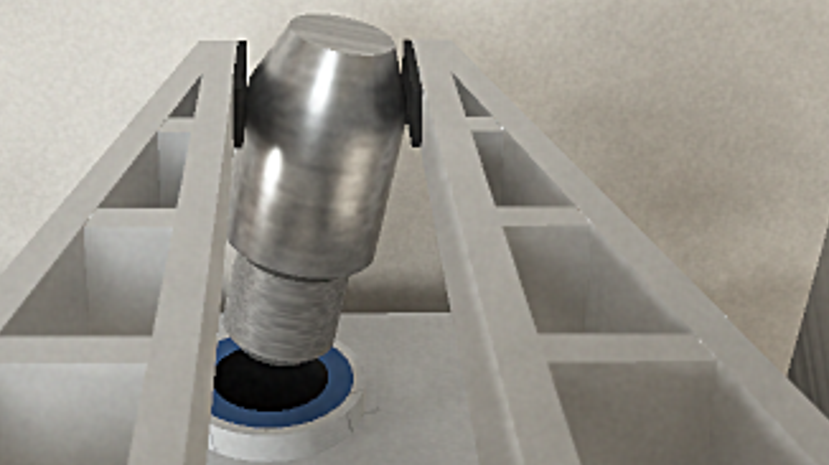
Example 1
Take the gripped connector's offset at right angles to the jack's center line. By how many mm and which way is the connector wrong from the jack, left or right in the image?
0.7 mm right
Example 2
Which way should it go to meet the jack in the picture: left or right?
Left
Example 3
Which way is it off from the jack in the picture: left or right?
Right
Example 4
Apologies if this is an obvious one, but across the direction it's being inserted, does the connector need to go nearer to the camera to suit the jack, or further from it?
further
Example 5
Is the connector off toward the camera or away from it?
toward
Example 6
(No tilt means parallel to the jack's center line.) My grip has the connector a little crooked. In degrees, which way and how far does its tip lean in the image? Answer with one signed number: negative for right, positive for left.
11°
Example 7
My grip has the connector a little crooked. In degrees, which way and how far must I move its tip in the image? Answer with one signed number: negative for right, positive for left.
-11°
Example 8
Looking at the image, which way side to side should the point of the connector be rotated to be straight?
Right
